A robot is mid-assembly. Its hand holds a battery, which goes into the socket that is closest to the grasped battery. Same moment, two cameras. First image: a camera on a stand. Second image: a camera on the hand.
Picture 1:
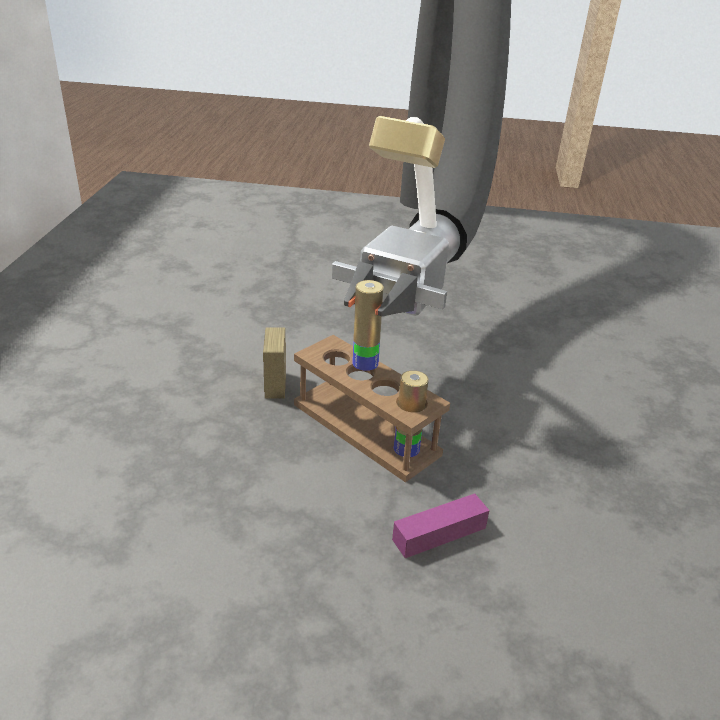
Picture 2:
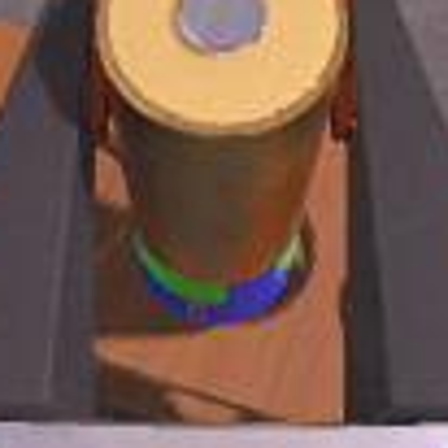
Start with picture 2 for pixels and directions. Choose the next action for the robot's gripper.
Move the battery 3 mm right and 3 mm farther from the camera. Then guide it straight in.

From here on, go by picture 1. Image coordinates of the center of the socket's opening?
[360, 371]

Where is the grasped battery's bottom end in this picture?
[365, 363]

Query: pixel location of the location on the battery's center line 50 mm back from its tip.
[368, 309]

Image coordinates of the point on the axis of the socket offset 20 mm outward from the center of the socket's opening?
[361, 350]

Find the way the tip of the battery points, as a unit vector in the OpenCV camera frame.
[-0.03, 0.83, 0.56]

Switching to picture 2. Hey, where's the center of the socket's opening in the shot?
[233, 247]

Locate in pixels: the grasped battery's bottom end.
[215, 252]

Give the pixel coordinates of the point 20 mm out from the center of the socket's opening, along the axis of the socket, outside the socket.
[235, 204]

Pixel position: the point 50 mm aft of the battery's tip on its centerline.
[219, 112]

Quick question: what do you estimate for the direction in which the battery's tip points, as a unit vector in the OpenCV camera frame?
[-0.01, 0.49, 0.87]

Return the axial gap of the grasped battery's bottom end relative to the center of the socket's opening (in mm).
7 mm

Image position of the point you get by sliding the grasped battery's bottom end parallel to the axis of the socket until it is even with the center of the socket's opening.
[215, 265]

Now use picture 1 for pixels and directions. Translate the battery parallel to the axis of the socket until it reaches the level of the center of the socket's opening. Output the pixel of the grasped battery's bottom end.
[365, 370]

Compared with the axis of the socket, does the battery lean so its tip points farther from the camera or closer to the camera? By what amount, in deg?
0°
